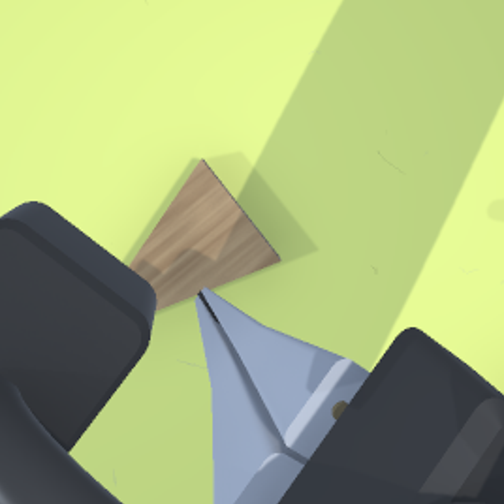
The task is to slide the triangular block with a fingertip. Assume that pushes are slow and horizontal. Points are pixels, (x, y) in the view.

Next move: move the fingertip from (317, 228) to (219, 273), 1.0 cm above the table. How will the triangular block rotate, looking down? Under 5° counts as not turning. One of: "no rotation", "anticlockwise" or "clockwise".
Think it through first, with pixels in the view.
In the view, it goes mostly left.
The center of mass is at (188, 251).
The push's line passes below the center of mass.
Pushing left, below the center of mass, turns it clockwise.
Answer: clockwise
